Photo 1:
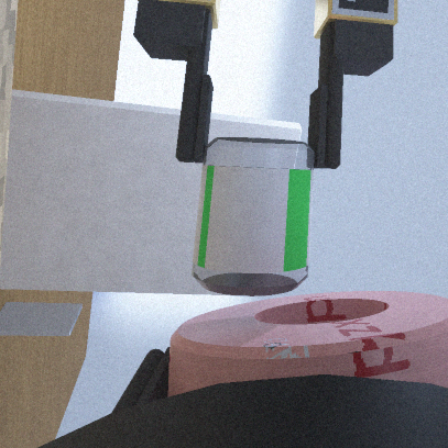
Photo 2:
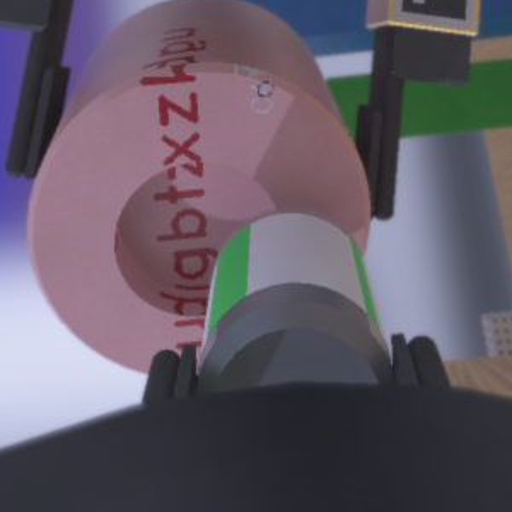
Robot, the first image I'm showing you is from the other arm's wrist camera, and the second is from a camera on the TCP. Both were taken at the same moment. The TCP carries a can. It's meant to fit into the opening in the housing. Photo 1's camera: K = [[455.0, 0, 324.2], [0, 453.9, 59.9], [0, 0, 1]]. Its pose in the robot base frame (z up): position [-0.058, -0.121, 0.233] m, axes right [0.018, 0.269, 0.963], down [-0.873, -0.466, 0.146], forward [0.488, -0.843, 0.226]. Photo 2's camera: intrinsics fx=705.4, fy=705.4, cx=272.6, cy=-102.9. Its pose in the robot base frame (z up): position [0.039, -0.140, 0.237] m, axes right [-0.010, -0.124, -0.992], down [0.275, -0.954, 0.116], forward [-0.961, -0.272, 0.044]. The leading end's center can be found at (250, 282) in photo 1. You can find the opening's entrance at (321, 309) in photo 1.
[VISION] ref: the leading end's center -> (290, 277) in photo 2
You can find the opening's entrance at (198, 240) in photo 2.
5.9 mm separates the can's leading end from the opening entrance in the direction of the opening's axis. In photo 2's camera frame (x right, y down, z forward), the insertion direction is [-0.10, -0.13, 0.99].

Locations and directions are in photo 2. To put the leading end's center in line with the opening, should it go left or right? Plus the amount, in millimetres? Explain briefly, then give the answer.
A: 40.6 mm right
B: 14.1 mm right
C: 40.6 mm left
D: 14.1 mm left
Leading end at (290, 277), opening at (198, 240)
Gap along the axis ≈ 5.9 mm
Pushed straight in, it lands at (285, 253)
Its miss has a component of 85.4 px right
Scale that way ≈ 6.05 px/mm
Offset = 85.4 / 6.05 = 14.1 mm
So: D
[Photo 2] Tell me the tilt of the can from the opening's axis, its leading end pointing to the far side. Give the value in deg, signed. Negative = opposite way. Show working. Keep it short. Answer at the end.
Leading end at (290, 277)
20 mm back along its center line: (294, 360)
If it were straight, that would be at (309, 378)
The difference has a component of 18.9 px to the near side
At about 6.84 px/mm, that's 18.9 / 6.84 = 2.8 mm
Its rear end leans asin(2.8 / 20) = 8° that way, so its leading end points to the far side
So: 8
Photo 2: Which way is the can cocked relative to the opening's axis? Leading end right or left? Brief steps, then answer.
Leading end at (290, 277)
20 mm back along its center line: (294, 360)
If it were straight, that would be at (309, 378)
The difference has a component of 13.0 px left
At about 7.64 px/mm, that's 13.0 / 7.64 = 1.7 mm
Its rear end leans asin(1.7 / 20) = 5° that way, so its leading end points right
So: Right
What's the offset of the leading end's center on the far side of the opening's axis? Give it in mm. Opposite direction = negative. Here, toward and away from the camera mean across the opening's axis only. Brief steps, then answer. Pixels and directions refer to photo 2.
Photo 2: leading end at (290, 277), opening at (198, 240)
Photo 1: leading end at (250, 282), opening at (321, 309)
Let g be the gap along the axis, d the offset away from photo 2's camera, and s the offset to the right in photo 2
s ≈ 14.1 mm
In photo 2 it looks 5.9 mm out along the axis: 0.55 g + 0.83 d - 0.08 s = 5.9
In photo 1 it looks 6.1 mm out along the axis: 0.99 g + 0.15 d - 0.03 s = 6.1
Solving: g = 5.9 mm, d = 4.6 mm
So: 4.6
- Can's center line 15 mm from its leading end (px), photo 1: (255, 208)
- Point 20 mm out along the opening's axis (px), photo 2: (198, 329)
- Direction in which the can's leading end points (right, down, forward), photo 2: [0.00, 0.00, 1.00]
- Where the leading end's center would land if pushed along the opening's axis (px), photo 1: (250, 314)
